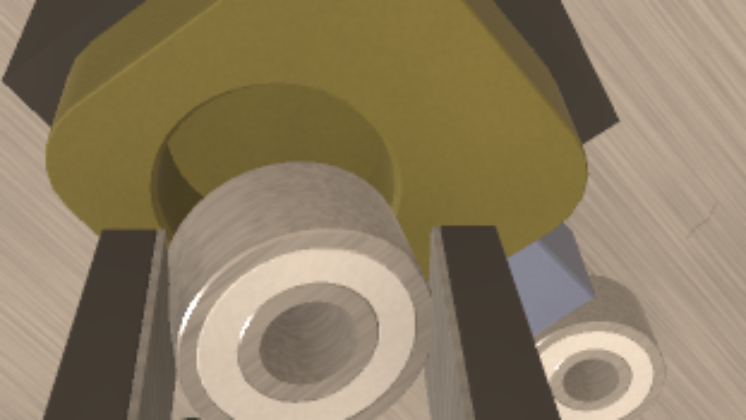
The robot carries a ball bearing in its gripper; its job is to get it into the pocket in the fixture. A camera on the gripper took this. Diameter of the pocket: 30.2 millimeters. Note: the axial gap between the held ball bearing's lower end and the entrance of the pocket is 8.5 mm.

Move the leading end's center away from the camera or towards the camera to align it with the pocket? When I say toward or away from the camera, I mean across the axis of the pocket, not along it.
Towards
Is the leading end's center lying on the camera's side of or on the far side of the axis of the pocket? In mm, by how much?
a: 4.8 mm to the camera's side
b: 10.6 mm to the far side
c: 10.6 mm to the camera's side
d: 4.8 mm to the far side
d
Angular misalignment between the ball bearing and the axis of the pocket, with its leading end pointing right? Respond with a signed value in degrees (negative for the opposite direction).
-11
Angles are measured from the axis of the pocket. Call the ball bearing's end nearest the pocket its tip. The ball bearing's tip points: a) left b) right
a
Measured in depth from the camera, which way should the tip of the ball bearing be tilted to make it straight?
Toward the camera
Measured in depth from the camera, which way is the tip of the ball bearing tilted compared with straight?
Away from the camera
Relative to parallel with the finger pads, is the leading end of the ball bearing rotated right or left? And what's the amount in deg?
Left, 12°
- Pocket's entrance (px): (276, 191)
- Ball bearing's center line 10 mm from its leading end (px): (302, 321)
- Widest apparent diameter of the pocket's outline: 239 px
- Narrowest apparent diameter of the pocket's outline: 196 px
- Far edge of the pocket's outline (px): (276, 285)
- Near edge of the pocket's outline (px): (275, 88)
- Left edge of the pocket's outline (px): (156, 191)
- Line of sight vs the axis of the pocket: 37°
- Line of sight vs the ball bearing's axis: 39°
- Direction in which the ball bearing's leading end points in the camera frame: [-0.20, -0.34, 0.92]
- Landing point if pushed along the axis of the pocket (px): (284, 222)
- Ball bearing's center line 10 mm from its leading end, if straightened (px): (285, 327)
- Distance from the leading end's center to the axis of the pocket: 5.0 mm
